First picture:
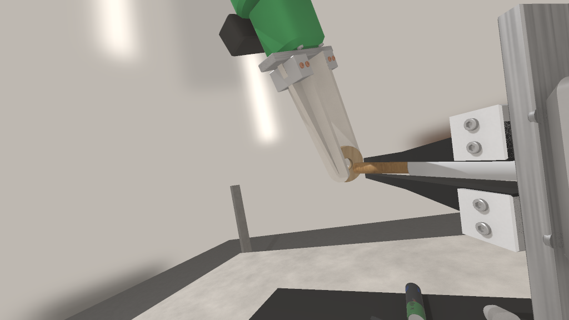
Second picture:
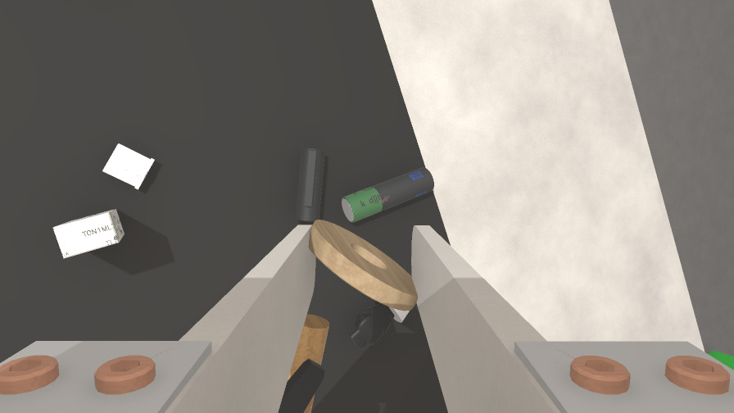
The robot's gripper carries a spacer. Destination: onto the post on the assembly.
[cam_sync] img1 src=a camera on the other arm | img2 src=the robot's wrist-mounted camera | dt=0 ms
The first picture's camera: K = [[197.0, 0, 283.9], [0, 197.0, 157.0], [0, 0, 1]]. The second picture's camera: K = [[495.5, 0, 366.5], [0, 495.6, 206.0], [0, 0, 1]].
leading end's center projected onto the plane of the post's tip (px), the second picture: (346, 327)
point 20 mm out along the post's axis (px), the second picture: (326, 253)
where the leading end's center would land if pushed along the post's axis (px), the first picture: (362, 163)
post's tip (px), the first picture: (356, 168)
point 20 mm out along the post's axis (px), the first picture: (338, 168)
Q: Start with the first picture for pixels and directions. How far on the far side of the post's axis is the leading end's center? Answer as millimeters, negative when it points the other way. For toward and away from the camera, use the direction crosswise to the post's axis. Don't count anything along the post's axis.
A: 9
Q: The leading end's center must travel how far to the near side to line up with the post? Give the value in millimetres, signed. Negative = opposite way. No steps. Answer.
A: 9
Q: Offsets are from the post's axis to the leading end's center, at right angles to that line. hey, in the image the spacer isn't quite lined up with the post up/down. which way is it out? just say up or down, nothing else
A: up
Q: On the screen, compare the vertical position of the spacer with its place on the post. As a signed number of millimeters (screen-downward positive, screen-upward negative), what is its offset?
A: -4 mm
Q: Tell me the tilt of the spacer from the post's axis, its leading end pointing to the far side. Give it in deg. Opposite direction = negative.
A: -19.1
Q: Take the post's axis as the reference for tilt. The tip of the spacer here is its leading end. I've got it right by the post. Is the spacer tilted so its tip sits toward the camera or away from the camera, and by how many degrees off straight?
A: Tip toward the camera, 19.1°
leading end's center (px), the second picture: (359, 270)
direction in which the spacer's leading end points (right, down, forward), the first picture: [0.24, 0.11, -0.97]
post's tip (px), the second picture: (312, 321)
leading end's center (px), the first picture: (347, 164)
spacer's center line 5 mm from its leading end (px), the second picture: (368, 256)
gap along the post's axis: 17 mm
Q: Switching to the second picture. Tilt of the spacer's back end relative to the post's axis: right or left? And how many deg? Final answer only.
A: right, 21.4 deg
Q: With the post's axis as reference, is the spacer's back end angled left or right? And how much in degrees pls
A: right, 21.4 deg
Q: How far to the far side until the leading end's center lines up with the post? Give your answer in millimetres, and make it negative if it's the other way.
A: -1
